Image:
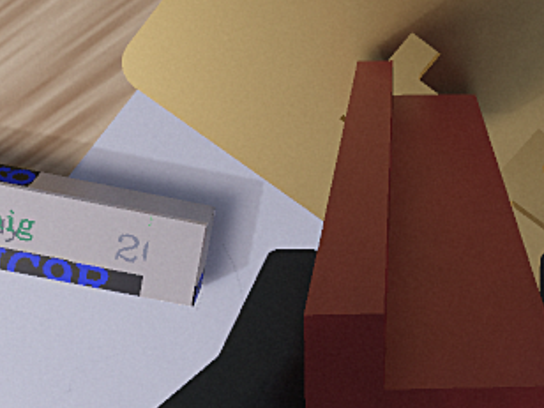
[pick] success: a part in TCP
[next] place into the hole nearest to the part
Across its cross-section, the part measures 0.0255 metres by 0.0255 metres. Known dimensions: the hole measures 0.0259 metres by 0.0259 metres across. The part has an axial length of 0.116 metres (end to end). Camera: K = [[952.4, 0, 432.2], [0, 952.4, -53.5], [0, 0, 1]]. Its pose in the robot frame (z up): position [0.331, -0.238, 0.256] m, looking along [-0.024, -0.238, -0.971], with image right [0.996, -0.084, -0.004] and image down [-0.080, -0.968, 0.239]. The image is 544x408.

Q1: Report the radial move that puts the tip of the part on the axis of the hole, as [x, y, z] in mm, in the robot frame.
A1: [1.0, 0.1, 0.0]
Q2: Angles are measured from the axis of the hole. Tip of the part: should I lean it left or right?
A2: Right.
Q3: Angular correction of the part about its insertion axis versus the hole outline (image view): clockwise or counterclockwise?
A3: clockwise
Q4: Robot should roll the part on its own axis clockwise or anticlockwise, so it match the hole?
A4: clockwise
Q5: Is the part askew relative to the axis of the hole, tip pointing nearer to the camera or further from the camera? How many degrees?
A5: 9° further
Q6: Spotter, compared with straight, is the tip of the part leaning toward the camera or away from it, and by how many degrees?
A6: Away from the camera, 9°
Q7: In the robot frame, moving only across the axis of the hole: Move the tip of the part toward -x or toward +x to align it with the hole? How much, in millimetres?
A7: 1.0 mm +x
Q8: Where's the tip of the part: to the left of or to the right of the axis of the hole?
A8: left
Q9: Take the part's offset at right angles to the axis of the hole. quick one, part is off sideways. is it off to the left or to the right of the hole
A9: to the left
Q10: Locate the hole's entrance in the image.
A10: (421, 110)
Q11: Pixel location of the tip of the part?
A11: (416, 118)
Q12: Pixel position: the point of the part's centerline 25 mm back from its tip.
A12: (419, 153)
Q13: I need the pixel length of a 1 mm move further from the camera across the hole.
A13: 4.2
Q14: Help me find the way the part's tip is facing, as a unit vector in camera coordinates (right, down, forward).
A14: [-0.03, -0.09, 1.00]
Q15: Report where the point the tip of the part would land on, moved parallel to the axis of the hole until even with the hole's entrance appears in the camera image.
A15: (417, 111)
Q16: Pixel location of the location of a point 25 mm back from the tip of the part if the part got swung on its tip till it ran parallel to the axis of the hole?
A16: (414, 171)
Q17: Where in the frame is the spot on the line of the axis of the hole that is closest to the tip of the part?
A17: (421, 117)
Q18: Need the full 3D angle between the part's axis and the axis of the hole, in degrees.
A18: 9
